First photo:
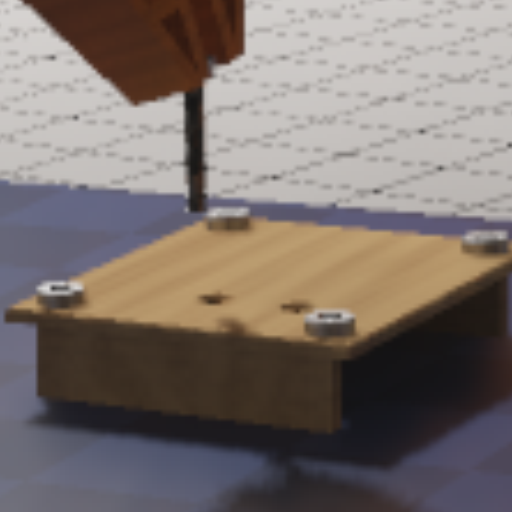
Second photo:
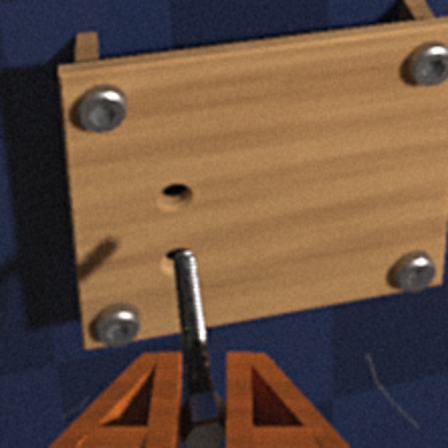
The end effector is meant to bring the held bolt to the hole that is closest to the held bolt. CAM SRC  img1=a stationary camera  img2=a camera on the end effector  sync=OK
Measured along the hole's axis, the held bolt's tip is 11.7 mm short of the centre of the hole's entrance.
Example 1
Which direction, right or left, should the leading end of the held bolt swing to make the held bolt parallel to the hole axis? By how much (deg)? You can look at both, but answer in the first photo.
0°

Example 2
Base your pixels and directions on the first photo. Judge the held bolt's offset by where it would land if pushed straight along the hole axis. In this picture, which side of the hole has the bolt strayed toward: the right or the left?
It has strayed toward the left.

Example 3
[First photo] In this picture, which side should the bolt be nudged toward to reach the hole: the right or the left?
It should be nudged toward the right.

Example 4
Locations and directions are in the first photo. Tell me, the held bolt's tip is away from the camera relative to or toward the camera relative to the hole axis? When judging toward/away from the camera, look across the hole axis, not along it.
Away

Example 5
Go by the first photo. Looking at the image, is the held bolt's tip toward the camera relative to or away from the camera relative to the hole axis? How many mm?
Away, 1.3 mm

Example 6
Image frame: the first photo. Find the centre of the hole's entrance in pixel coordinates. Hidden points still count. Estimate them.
(215, 298)

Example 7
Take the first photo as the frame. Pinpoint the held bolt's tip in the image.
(196, 210)

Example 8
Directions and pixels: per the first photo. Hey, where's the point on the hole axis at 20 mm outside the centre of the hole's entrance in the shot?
(213, 150)

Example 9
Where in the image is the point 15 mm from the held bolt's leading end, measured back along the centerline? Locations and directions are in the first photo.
(194, 98)

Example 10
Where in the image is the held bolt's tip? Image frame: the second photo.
(184, 259)

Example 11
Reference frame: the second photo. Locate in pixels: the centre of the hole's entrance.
(175, 197)

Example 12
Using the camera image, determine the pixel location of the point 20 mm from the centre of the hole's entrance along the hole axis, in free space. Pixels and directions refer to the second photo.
(192, 339)

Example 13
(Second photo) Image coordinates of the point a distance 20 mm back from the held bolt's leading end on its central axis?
(205, 432)

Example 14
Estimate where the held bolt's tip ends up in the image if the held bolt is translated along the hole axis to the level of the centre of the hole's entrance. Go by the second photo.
(174, 183)

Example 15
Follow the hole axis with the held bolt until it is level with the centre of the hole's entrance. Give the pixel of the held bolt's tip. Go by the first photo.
(197, 296)
